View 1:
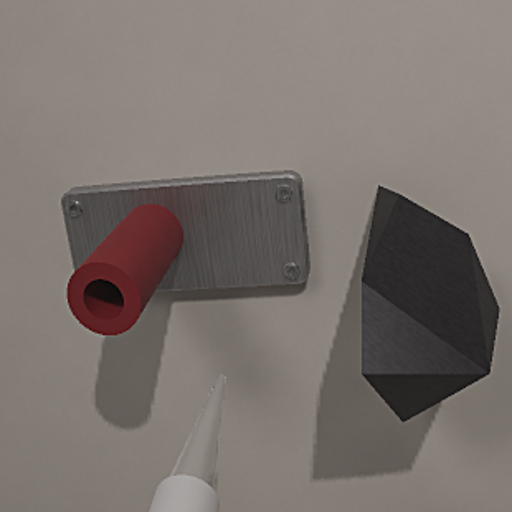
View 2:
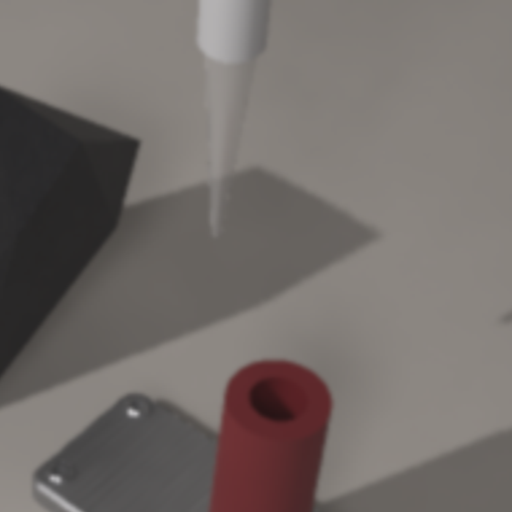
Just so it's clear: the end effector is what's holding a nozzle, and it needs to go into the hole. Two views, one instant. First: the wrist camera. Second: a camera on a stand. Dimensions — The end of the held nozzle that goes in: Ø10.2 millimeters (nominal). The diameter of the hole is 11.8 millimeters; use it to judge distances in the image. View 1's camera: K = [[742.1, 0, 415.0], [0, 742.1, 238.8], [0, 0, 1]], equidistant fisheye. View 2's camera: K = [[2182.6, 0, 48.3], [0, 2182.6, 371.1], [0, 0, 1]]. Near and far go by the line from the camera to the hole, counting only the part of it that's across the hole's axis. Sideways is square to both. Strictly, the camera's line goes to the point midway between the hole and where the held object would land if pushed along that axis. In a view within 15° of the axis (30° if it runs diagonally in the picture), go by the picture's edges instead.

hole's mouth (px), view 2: (278, 399)
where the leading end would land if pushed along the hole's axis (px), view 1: (228, 357)
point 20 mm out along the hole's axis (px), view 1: (78, 333)
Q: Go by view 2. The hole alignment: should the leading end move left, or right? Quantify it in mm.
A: 17 mm right
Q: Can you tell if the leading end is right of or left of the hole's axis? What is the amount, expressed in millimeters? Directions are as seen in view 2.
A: 17 mm left
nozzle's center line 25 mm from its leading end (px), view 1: (206, 430)
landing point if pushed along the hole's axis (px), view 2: (211, 270)
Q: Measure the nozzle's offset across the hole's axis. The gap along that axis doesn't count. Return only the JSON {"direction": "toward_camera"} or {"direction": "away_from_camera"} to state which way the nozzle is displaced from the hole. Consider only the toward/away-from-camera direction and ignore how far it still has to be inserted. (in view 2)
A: {"direction": "away_from_camera"}
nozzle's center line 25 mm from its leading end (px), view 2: (223, 143)
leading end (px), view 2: (216, 234)
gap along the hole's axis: 11 mm
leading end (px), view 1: (222, 377)
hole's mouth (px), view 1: (103, 299)
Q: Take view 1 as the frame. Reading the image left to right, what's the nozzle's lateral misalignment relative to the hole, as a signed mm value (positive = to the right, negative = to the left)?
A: +37 mm
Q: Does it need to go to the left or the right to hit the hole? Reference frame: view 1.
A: left
